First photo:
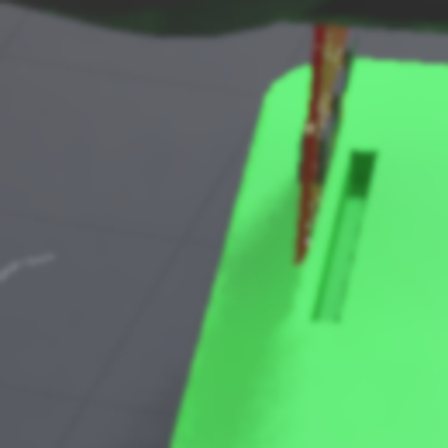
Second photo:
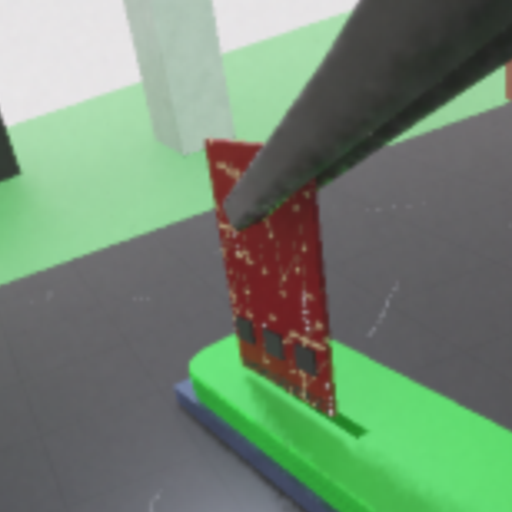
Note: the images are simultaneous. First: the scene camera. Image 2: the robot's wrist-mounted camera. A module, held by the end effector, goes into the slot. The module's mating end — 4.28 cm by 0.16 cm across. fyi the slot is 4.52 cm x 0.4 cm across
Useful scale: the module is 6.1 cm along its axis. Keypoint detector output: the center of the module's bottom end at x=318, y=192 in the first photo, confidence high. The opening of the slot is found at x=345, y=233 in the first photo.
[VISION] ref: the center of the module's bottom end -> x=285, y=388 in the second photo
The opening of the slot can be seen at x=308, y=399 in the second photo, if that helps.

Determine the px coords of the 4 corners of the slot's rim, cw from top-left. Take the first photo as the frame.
x=350, y=148, x=379, y=150, x=339, y=323, x=309, y=321
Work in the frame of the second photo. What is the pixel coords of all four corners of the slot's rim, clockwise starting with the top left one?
x=256, y=372, x=267, y=367, x=370, y=432, x=357, y=439
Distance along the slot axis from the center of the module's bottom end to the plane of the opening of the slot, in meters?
0.0039 m
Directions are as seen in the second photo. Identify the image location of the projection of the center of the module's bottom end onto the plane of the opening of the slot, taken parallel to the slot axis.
x=287, y=401
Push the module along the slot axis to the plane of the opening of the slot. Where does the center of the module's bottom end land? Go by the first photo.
x=318, y=217
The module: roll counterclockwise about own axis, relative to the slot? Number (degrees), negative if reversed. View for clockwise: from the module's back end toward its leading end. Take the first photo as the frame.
0
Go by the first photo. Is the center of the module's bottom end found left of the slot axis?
yes
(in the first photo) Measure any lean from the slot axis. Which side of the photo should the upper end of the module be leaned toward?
The left.
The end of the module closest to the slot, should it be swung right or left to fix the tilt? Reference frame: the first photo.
It should be swung right.
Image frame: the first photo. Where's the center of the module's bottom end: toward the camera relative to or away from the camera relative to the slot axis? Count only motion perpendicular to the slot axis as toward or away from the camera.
away
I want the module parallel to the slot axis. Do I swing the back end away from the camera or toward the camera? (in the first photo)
toward
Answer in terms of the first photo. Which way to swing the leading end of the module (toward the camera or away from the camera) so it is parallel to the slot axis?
away
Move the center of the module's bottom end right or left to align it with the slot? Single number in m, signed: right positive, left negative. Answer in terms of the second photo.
0.0054
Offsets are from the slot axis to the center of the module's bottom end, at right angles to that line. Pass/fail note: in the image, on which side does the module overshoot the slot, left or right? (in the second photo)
Left
